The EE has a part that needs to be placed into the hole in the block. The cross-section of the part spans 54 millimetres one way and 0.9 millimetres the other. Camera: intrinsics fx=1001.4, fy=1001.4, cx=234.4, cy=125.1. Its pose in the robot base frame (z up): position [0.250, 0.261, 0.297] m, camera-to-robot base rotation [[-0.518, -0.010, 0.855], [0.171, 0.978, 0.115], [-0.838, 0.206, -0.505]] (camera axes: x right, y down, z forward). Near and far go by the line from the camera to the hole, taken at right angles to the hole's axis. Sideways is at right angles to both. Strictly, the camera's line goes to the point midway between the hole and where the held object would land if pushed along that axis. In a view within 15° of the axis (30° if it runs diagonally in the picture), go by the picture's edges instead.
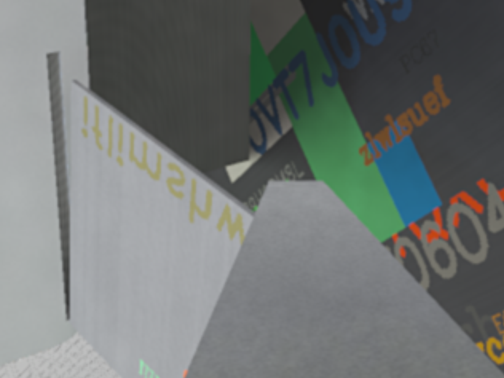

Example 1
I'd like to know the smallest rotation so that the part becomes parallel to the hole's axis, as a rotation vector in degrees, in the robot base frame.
[2, 6, 8]

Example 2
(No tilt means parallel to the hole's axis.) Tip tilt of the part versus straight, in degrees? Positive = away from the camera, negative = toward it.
-10°

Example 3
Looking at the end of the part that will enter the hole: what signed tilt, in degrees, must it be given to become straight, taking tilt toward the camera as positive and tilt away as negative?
-10°

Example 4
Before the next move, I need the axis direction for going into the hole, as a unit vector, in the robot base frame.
[0.95, -0.31, 0.00]

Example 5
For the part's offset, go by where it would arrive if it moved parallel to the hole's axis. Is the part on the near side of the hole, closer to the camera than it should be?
No

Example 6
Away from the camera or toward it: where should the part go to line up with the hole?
Toward it

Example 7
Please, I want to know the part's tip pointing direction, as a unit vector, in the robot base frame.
[0.89, -0.44, 0.11]

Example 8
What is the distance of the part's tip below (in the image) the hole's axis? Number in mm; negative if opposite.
+1

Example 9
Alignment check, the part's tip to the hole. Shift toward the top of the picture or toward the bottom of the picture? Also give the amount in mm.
1 mm up

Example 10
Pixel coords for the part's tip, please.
[72, 209]

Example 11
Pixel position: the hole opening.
[63, 193]

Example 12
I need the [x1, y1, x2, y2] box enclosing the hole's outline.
[46, 51, 78, 321]

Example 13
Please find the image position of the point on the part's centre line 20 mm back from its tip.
[132, 264]

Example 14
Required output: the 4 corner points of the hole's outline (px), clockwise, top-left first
[46, 53], [60, 51], [78, 317], [66, 321]

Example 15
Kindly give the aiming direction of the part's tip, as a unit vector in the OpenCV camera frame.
[-0.63, -0.42, 0.65]

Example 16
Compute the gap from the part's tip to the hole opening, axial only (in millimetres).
4

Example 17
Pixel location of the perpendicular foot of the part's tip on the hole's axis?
[72, 201]

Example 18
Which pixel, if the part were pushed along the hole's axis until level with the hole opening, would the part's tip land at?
[63, 201]

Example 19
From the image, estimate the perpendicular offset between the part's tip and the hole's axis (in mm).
2
